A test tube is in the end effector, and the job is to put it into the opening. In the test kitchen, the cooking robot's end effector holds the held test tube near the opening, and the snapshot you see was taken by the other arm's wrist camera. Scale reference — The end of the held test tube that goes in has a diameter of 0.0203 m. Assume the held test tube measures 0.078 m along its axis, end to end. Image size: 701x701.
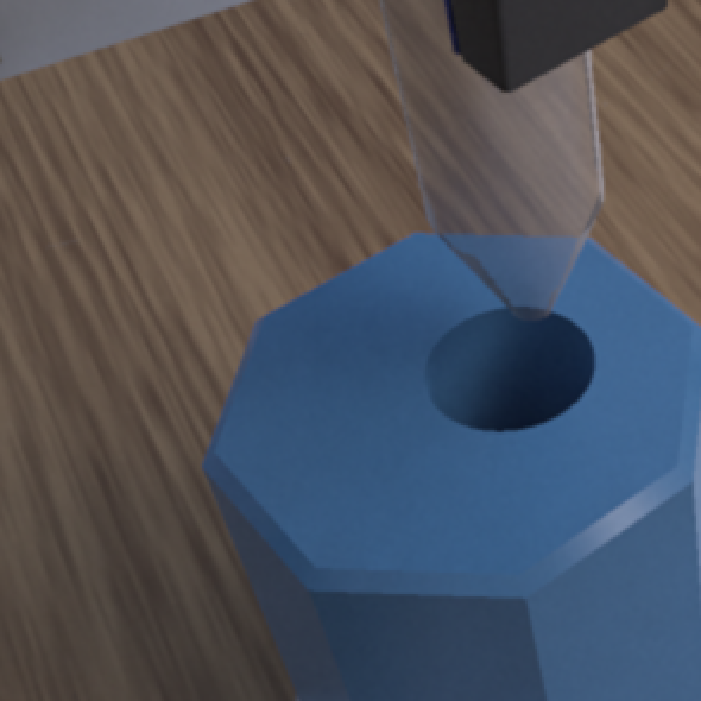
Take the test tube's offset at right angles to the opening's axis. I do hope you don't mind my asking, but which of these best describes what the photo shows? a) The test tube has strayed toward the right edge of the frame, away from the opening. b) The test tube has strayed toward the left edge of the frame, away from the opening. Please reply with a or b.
a

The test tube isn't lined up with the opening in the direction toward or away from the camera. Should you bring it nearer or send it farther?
Nearer

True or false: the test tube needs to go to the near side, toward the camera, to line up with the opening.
True

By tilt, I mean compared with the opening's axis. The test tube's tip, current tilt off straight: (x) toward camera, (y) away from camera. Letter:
y

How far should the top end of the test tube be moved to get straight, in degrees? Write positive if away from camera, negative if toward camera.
+2°

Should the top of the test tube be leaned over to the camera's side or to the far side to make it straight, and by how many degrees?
To the far side, 2 degrees.
